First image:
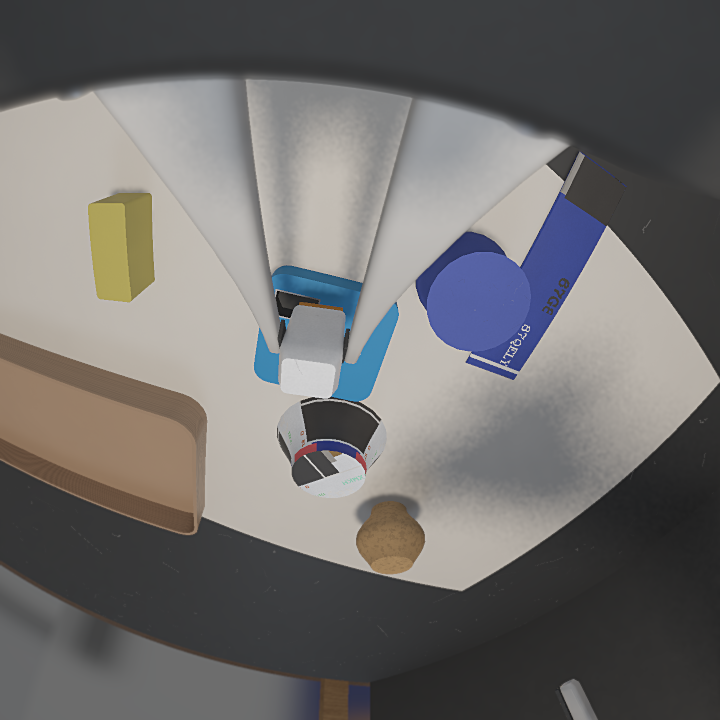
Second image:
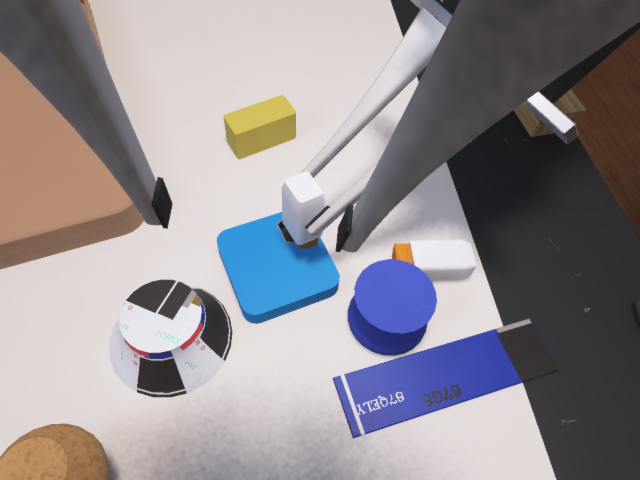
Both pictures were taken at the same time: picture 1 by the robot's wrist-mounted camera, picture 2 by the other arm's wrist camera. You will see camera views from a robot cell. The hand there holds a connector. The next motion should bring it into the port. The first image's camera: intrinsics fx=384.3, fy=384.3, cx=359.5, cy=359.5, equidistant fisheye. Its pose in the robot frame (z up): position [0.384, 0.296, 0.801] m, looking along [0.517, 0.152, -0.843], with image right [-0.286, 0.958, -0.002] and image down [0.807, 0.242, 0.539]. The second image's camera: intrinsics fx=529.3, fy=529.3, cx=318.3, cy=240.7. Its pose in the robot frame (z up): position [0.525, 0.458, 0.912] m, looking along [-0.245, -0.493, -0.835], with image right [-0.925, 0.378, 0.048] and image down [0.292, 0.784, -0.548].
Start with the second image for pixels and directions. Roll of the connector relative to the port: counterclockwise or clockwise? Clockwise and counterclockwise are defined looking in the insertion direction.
counterclockwise
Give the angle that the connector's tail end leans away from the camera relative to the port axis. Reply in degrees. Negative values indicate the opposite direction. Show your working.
If it were straight, the connector would be seen about 34° from end-on
It's seen about 34° from end-on
Its tail end leans 34 - 34 = 0°
Answer: 0
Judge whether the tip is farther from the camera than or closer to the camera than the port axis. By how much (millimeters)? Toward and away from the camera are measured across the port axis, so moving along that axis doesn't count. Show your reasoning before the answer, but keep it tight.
The second image: tip at (302, 236), port at (291, 229)
The first image: tip at (320, 316), port at (295, 307)
Let g be the gap along the axis, d the offset away from the second image's camera, and s the offset to the right in the second image
s ≈ 6.6 mm
In the second image it looks -3.9 mm out along the axis: 0.57 g + 0.82 d - 0.01 s = -3.9
In the first image it looks 11.1 mm across the axis (right is positive): -0.96 d + 0.28 s = 11.1
Solving: g = 7.1 mm, d = -9.6 mm
Answer: closer, 9.6 mm
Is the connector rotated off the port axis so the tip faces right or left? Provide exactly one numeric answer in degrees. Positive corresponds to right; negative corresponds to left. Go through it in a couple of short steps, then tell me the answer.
Tip at (302, 236)
30 mm back along its center line: (303, 205)
If it were straight, that would be at (303, 205)
The difference has a component of 0.1 px left
At about 1.87 px/mm, that's 0.1 / 1.87 = 0.1 mm
Its tail end leans asin(0.1 / 30) = 0° that way
Answer: 0
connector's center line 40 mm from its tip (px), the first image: (309, 369)
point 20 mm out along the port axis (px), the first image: (288, 328)
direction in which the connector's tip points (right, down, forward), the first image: [0.00, -0.54, 0.84]
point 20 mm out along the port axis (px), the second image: (291, 210)
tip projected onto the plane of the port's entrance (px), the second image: (301, 243)
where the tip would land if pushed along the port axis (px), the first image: (321, 308)
